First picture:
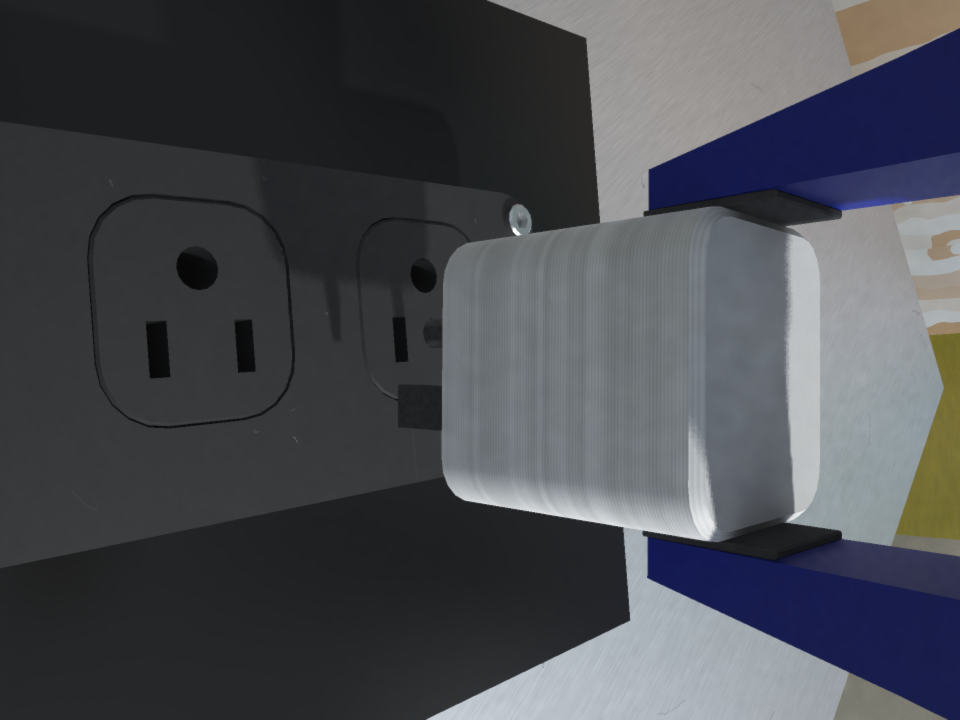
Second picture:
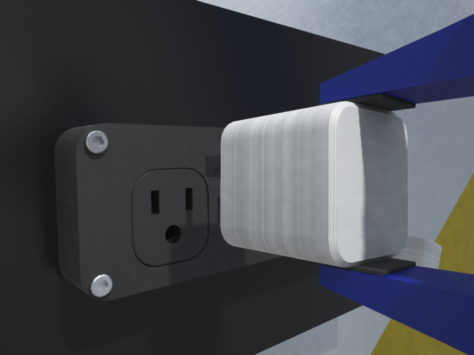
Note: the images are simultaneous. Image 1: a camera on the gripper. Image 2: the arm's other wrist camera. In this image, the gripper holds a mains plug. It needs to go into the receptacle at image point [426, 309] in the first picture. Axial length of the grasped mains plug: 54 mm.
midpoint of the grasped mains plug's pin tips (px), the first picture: (432, 371)
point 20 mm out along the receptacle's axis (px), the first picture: (510, 296)
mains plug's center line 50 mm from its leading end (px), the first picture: (738, 373)
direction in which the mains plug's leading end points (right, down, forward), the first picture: [-0.71, 0.00, 0.70]
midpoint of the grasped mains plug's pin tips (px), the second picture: (223, 183)
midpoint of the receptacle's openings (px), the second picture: (172, 216)
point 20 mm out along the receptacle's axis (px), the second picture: (209, 224)
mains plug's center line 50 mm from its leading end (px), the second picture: (361, 184)
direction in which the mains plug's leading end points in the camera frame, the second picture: [-0.64, 0.01, 0.77]
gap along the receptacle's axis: 12.7 mm
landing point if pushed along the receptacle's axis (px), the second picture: (200, 181)
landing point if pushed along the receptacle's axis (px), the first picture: (381, 374)

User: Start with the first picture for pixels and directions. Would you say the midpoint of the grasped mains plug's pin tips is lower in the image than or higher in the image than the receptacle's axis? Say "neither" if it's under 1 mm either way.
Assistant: lower

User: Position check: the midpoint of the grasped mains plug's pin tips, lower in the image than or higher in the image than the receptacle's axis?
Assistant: lower

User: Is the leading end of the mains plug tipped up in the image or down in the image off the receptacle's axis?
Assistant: up

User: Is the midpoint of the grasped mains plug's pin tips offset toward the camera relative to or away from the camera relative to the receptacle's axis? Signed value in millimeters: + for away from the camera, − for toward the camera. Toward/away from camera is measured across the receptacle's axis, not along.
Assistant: -11.6

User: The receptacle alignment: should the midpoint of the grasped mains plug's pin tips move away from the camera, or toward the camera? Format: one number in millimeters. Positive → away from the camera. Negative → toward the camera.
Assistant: 11.6

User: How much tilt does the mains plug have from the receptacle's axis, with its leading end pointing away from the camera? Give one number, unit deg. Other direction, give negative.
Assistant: -0.3

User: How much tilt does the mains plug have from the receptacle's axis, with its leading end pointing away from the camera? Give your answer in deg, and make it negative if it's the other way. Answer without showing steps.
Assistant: -0.3

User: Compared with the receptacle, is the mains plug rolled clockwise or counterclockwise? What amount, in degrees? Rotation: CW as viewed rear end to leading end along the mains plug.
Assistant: clockwise, 3.7°

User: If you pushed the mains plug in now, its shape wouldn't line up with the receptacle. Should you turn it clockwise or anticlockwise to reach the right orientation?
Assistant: Turn it anticlockwise.
